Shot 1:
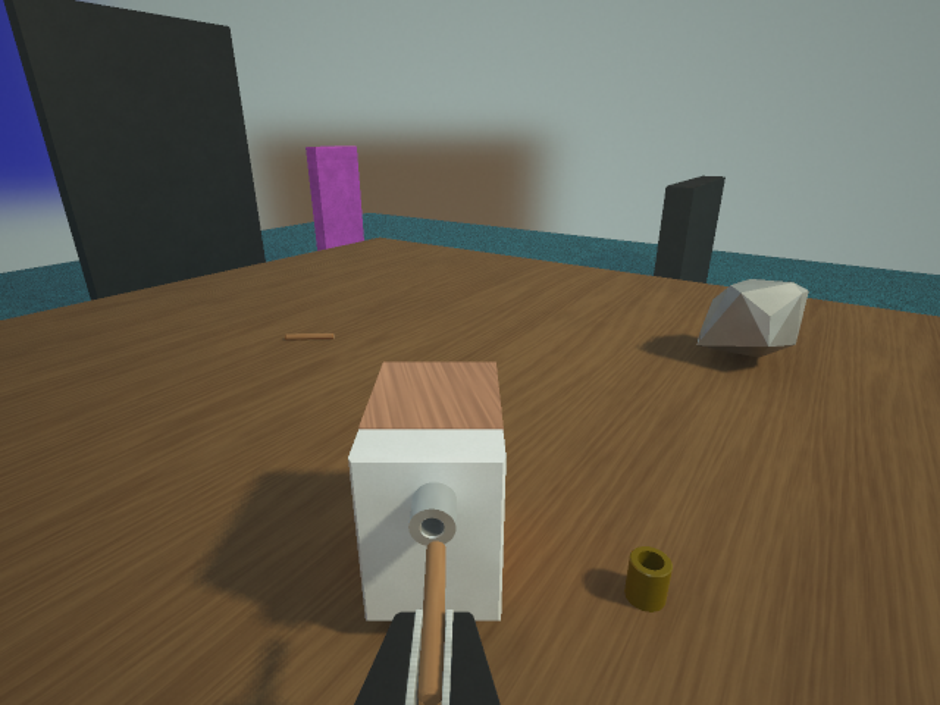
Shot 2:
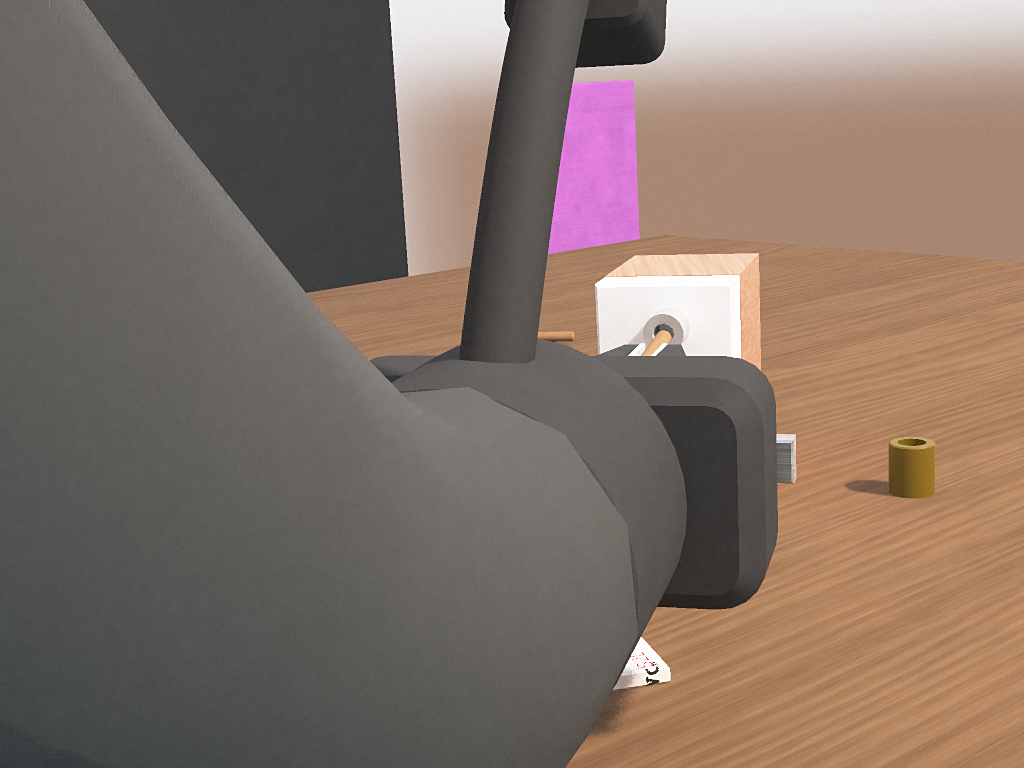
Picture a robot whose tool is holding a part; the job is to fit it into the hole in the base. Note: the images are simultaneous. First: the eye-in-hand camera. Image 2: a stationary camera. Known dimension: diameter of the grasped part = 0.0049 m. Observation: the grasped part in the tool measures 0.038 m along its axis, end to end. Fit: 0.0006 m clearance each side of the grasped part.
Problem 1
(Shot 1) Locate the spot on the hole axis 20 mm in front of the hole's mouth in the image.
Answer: (426, 588)
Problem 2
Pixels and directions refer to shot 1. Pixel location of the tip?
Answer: (436, 546)
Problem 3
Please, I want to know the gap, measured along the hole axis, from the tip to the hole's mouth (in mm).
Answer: 7
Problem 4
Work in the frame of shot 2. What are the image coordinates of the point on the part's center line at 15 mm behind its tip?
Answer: (656, 348)
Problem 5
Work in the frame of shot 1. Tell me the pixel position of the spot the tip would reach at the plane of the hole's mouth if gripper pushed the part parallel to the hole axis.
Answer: (437, 528)
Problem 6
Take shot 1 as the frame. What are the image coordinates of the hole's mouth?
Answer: (432, 528)
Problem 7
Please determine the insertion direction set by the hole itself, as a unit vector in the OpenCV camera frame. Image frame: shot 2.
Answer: [0.27, -0.22, 0.94]
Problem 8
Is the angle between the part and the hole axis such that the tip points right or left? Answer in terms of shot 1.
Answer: left
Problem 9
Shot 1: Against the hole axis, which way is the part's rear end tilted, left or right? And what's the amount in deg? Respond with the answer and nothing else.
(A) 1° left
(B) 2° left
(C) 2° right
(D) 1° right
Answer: C
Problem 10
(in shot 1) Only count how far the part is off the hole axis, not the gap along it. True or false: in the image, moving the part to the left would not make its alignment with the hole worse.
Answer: True
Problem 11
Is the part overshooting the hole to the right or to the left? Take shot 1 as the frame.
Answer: right
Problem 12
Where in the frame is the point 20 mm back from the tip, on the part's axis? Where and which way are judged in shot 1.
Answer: (433, 614)
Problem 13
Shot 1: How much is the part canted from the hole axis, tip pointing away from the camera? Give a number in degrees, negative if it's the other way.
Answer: -1
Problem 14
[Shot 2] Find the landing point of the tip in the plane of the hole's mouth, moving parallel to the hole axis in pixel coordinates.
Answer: (667, 333)
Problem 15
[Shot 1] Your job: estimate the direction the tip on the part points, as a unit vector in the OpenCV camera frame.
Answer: [-0.03, -0.40, 0.91]
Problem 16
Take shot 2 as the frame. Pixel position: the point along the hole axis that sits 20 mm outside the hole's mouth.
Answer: (651, 346)
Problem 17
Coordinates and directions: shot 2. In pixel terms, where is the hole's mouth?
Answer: (663, 334)
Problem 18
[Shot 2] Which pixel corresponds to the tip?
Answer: (663, 338)
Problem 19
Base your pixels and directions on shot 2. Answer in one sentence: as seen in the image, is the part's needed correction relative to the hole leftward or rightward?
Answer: Its needed correction is leftward.
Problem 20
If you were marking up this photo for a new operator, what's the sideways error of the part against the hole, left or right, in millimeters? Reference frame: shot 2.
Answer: Right, 1 mm
